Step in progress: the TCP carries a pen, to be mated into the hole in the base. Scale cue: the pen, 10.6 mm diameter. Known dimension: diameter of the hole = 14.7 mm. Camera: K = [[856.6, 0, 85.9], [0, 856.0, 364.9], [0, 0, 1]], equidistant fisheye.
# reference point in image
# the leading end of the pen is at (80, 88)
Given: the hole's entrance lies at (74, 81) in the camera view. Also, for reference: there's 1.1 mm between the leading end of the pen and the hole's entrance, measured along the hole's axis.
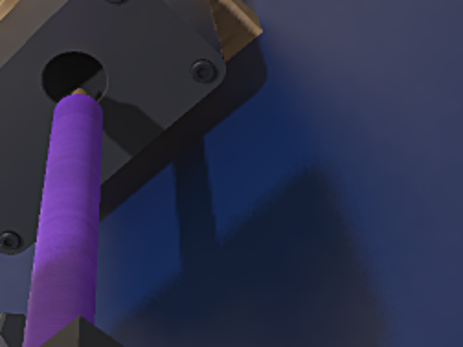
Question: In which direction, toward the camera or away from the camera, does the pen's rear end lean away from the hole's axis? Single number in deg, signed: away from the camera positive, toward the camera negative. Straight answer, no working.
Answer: 0
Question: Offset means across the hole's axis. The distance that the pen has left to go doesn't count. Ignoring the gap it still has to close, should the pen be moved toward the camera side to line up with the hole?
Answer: Yes
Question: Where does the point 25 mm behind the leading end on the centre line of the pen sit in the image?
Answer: (75, 143)
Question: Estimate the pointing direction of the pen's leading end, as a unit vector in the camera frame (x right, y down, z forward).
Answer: [0.04, -0.71, 0.70]
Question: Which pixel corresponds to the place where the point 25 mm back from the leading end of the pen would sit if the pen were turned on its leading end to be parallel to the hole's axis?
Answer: (76, 143)
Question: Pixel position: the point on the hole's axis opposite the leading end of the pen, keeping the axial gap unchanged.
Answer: (74, 83)
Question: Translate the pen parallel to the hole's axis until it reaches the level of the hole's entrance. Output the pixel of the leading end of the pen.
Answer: (81, 86)
